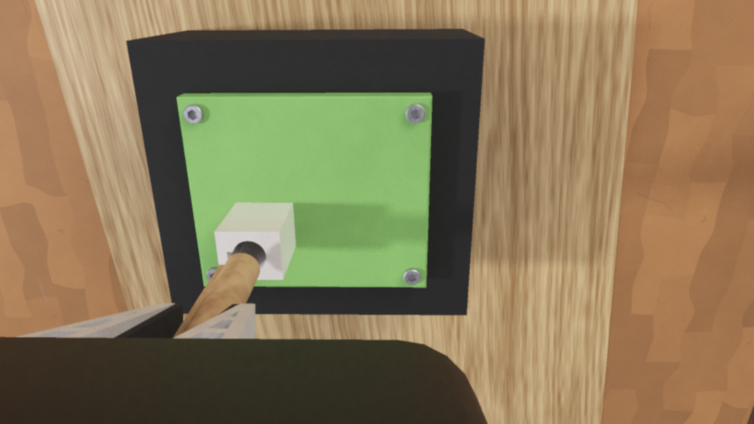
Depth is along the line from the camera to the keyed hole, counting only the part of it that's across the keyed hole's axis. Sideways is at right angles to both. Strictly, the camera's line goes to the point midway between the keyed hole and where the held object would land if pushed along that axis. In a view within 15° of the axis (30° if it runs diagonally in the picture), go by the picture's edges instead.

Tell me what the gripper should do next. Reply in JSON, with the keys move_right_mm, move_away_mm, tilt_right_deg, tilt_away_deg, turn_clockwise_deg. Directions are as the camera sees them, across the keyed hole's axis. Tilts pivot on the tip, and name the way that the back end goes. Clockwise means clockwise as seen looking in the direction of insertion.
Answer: {"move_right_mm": 0.0, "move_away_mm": 0.0, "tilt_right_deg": 0, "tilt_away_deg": 0, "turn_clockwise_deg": 0}
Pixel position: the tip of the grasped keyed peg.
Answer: [242, 268]
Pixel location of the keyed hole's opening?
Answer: [249, 256]
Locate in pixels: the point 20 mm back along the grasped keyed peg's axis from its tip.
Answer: [224, 303]
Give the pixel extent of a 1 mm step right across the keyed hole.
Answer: 3.2
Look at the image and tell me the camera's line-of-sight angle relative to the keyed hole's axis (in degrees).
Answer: 30 degrees
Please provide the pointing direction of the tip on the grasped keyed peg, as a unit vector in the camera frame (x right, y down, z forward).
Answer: [0.02, -0.37, 0.93]
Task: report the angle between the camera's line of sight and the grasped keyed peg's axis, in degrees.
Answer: 32 degrees
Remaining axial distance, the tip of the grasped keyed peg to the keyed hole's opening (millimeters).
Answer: 8.4 mm
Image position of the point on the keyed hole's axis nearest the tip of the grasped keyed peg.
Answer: [242, 268]
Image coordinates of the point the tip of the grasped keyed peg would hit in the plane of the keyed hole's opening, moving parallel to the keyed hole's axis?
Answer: [249, 256]
